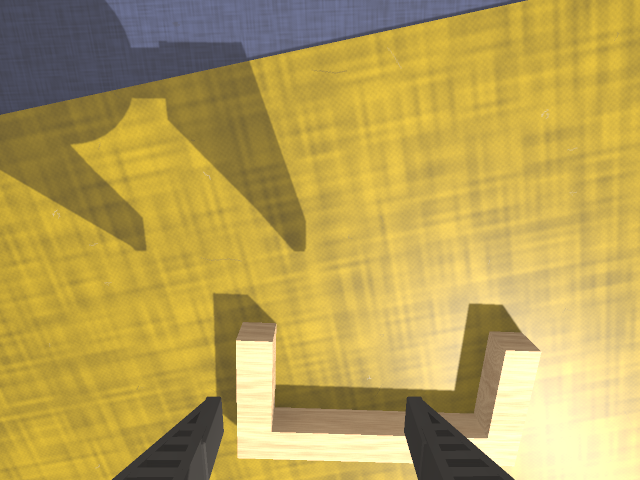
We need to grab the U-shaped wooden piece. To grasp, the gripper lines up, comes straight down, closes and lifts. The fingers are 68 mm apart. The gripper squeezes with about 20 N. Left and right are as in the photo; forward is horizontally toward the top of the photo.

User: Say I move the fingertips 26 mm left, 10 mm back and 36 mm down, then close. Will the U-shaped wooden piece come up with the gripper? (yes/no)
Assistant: no

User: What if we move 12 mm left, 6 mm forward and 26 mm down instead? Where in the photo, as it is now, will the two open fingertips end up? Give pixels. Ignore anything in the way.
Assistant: (208, 359) and (365, 359)
